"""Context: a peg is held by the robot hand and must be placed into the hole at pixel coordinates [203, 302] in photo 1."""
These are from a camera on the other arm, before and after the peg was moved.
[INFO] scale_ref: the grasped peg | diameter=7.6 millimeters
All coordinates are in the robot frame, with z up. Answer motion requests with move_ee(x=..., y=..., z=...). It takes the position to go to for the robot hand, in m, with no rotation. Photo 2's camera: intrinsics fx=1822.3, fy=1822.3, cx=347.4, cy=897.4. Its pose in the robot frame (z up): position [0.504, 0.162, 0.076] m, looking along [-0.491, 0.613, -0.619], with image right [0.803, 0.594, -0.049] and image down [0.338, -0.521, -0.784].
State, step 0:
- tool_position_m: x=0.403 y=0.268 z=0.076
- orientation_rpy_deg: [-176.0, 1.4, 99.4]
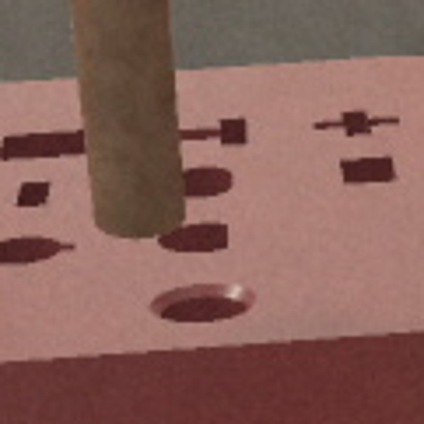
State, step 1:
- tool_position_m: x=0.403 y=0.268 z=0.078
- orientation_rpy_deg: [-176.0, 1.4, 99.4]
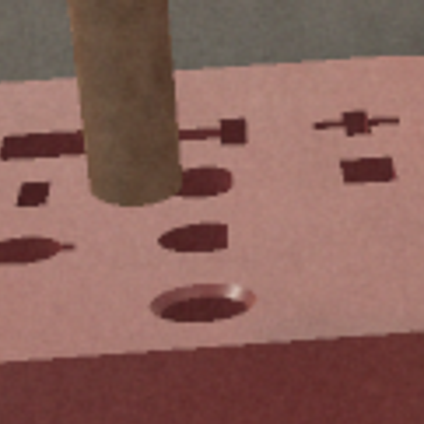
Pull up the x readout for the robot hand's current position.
0.403
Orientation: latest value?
[-176.0, 1.4, 99.4]
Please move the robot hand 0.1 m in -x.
move_ee(x=0.303, y=0.268, z=0.078)
